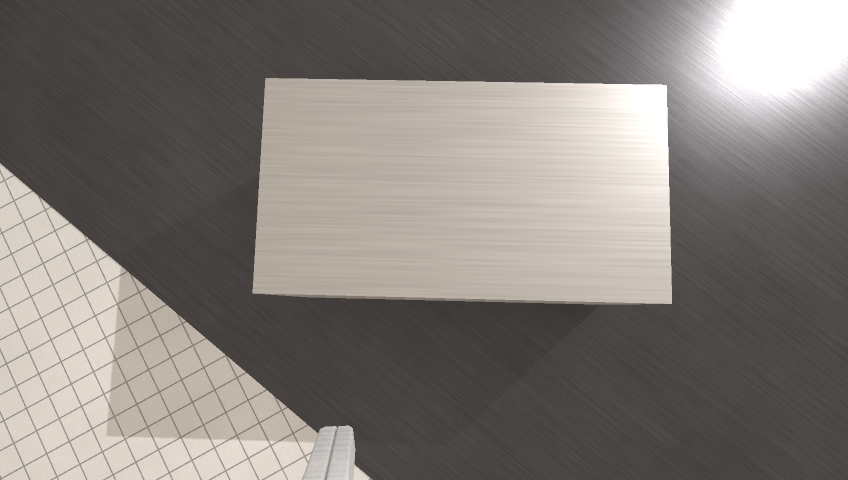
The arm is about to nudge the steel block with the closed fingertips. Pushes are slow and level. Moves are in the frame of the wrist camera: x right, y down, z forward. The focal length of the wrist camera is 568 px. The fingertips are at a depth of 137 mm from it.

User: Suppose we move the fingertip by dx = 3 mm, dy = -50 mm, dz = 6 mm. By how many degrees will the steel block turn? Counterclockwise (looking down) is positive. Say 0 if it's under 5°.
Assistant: -16

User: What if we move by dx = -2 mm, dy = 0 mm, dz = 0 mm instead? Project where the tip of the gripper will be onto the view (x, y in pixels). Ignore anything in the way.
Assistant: (328, 436)

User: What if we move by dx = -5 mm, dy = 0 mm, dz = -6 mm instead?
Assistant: (313, 443)

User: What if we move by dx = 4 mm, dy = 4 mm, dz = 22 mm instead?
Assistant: (364, 421)

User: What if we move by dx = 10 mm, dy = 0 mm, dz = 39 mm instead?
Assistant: (390, 392)
